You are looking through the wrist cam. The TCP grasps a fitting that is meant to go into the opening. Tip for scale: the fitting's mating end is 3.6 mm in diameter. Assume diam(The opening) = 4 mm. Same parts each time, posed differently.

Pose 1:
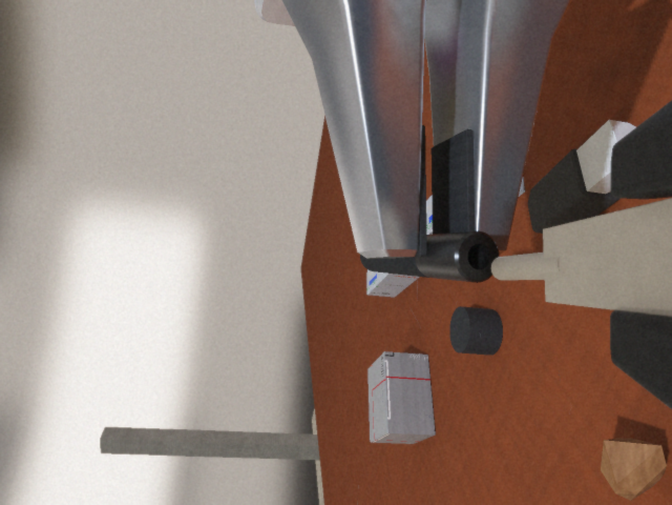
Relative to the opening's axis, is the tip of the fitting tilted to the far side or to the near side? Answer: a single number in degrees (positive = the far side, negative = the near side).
6
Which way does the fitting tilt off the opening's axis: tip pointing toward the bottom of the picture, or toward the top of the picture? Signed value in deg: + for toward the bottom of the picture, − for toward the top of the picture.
3
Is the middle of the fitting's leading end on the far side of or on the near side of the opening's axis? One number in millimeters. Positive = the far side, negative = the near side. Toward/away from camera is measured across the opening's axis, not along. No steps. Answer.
3
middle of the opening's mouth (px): (478, 256)

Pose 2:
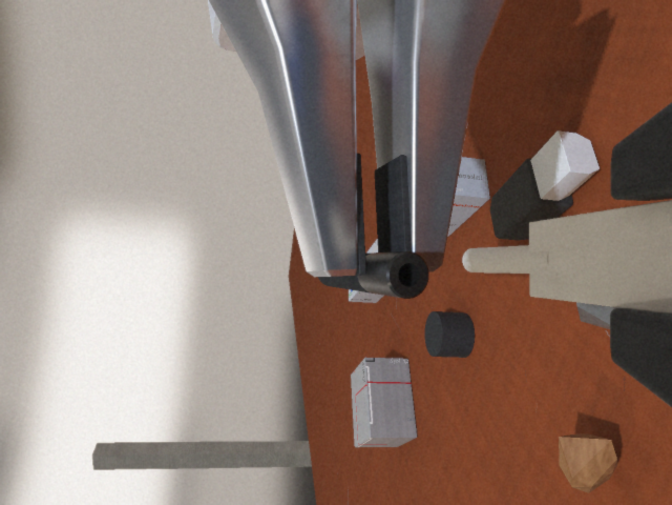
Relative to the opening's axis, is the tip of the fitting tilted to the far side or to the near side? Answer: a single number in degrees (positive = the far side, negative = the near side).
-5
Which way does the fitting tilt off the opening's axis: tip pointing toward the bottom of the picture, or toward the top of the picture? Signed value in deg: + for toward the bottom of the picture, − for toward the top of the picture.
0
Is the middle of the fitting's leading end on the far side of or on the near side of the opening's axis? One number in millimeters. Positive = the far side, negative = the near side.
5
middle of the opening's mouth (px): (409, 275)

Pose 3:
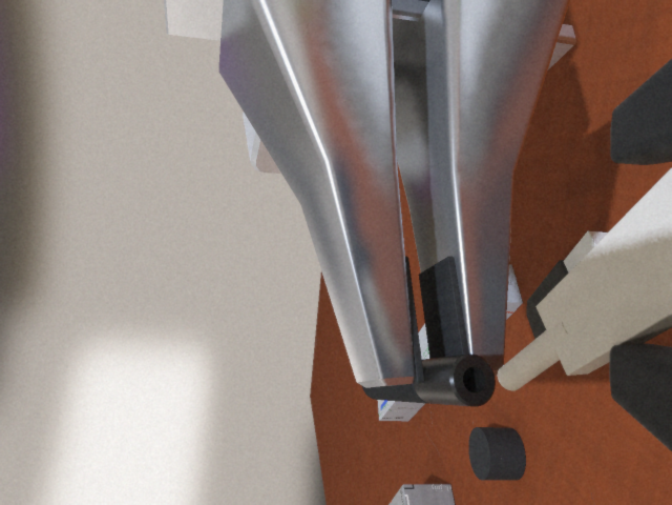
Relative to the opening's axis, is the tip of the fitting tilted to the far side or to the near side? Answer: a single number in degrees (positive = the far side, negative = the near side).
2
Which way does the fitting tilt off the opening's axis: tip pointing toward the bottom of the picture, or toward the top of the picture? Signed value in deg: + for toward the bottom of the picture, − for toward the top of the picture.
21
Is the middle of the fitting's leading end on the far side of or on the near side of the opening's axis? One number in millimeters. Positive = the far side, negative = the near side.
1
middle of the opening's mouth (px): (474, 379)

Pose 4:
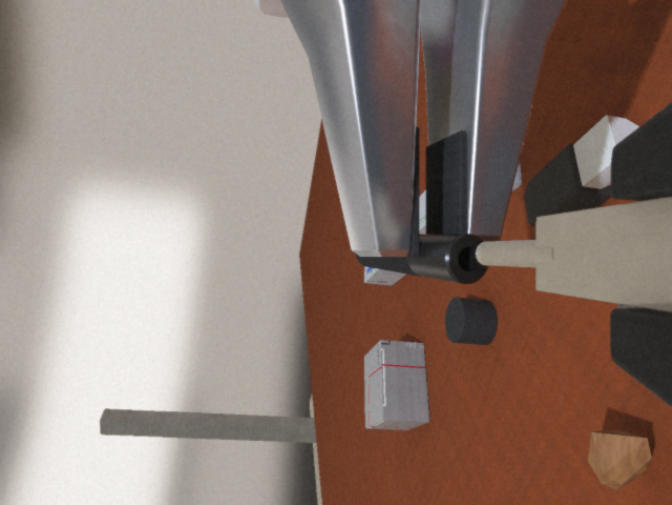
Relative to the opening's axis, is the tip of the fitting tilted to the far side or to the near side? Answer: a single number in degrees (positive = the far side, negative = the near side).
0
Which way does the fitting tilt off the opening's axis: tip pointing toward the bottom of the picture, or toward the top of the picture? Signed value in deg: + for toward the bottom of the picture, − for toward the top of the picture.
2
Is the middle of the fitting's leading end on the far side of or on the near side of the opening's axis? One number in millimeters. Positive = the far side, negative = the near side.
1
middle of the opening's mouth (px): (469, 259)

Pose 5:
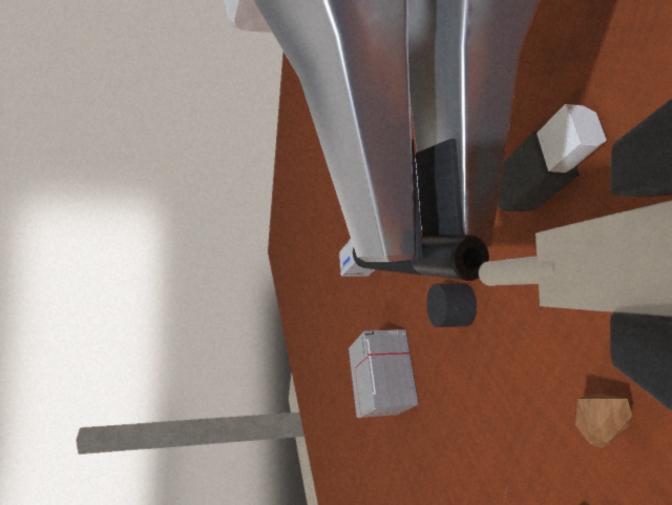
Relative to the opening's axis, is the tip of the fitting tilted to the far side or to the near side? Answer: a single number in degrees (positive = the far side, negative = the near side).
6
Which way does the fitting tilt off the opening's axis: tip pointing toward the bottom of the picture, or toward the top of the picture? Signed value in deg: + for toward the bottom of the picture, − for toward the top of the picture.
6
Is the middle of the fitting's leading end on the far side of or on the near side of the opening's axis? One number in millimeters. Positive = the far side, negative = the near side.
-4
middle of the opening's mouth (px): (471, 258)
